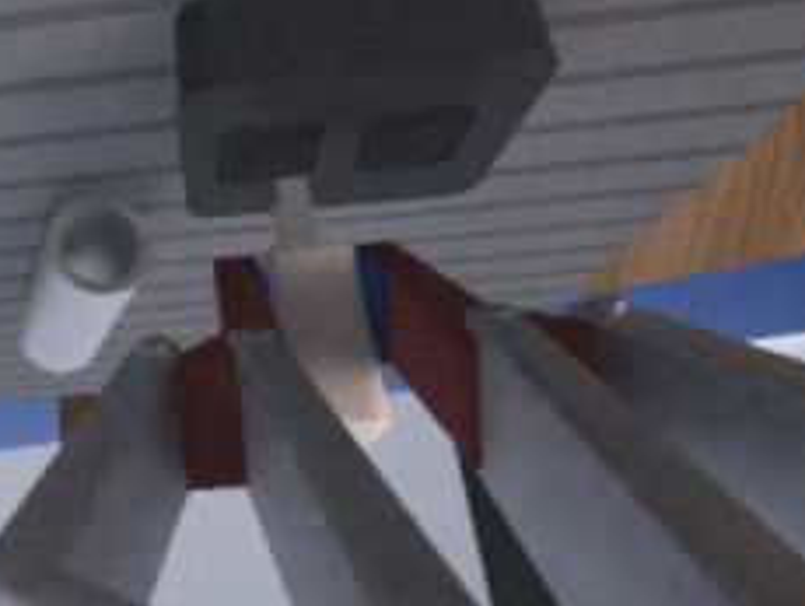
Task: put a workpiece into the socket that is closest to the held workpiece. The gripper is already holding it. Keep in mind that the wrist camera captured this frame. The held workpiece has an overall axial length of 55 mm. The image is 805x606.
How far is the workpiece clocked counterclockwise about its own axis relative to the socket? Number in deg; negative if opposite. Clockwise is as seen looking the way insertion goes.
0
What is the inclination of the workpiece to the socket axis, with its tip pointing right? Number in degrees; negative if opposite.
-1
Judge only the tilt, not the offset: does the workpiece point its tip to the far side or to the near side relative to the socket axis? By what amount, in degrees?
Near side, 2 deg
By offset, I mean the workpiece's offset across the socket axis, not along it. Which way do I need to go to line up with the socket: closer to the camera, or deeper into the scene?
Deeper into the scene.
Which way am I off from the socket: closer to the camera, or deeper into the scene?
Closer to the camera.
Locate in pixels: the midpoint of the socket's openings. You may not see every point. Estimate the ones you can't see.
(267, 154)
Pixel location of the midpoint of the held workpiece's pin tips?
(287, 189)
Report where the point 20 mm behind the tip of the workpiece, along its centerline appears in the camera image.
(302, 275)
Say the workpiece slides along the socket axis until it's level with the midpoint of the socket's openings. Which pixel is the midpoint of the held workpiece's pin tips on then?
(279, 144)
